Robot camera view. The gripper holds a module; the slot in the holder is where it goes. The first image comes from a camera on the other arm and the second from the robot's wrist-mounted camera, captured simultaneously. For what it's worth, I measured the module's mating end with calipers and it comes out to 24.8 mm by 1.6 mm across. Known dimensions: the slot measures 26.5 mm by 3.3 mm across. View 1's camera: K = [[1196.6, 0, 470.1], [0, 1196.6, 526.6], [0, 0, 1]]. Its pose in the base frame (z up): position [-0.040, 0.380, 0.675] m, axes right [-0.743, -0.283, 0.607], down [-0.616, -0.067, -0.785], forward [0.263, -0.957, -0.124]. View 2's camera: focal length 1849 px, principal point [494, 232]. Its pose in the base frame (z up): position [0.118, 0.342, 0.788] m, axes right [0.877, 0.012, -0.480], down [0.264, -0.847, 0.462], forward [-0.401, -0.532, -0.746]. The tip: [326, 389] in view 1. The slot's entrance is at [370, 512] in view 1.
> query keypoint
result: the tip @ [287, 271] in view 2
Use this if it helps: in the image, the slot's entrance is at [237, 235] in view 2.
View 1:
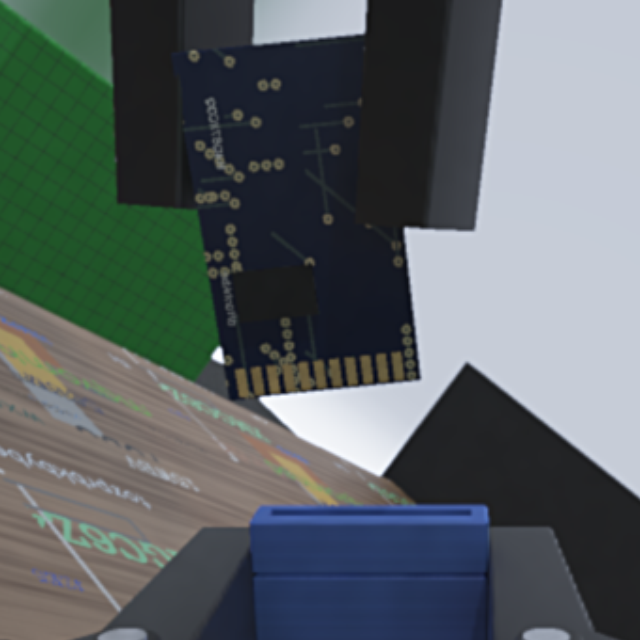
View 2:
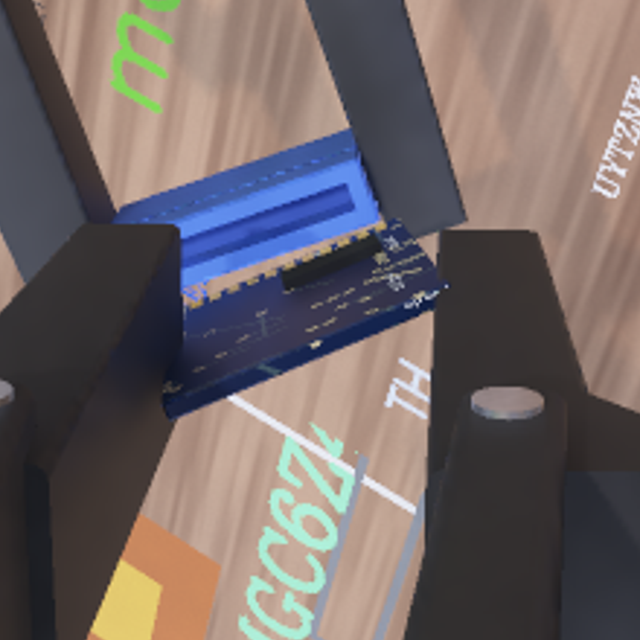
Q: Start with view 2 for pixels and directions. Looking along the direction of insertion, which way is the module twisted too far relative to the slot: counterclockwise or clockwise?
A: counterclockwise
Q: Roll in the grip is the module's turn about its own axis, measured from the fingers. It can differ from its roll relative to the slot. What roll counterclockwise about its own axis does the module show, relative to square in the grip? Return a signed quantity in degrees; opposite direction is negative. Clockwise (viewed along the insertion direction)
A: +23
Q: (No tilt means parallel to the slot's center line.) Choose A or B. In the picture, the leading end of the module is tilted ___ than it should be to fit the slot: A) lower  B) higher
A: A
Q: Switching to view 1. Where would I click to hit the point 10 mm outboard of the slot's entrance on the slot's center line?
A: [368, 438]
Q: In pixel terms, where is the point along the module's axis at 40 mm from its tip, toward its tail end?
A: [279, 59]
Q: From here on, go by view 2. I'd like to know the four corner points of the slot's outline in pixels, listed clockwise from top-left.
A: [118, 260], [346, 182], [356, 210], [129, 287]
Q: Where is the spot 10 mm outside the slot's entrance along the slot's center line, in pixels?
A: [231, 255]
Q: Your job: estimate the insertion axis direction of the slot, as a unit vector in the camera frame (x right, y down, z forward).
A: [-0.08, -0.21, 0.97]
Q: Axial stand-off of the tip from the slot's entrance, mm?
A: 15.9 mm
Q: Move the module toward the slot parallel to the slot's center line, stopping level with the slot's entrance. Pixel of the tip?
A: [292, 237]
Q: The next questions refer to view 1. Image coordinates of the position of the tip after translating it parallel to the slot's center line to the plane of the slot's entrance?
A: [330, 508]
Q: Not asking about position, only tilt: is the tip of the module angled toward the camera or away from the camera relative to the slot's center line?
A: away
